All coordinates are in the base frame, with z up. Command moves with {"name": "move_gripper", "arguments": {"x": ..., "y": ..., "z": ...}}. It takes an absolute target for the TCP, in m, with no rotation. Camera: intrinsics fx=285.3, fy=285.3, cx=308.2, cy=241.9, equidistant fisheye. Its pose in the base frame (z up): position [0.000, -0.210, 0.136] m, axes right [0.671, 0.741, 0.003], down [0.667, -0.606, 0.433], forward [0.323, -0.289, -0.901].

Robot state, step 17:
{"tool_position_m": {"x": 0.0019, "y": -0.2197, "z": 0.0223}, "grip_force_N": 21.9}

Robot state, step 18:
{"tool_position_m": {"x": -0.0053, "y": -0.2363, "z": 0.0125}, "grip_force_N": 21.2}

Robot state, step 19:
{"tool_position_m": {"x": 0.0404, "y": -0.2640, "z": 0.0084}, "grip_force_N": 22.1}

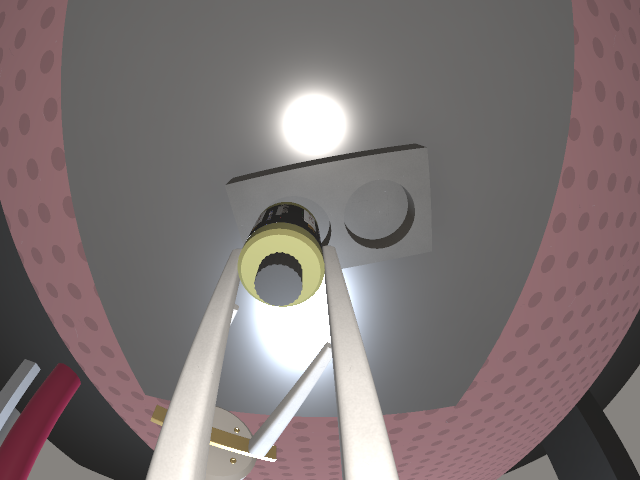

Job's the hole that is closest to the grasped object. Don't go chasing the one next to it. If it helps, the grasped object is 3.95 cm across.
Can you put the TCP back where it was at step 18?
{"name": "move_gripper", "arguments": {"x": -0.0053, "y": -0.2363, "z": 0.0125}}

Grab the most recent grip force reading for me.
22.1 N

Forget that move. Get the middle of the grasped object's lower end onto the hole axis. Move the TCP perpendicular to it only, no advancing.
{"name": "move_gripper", "arguments": {"x": 0.0440, "y": -0.2613, "z": 0.0084}}

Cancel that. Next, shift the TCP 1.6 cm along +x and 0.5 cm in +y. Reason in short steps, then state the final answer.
Now at {"x": 0.0404, "y": -0.2640, "z": 0.0084}
Move by {"x": 0.0160, "y": 0.0050, "z": 0.0000}
x: 0.0404 + 0.0160 = 0.0564
y: -0.2640 + 0.0050 = -0.2590
z: 0.0084 + 0.0000 = 0.0084
Answer: {"name": "move_gripper", "arguments": {"x": 0.0564, "y": -0.2590, "z": 0.0084}}
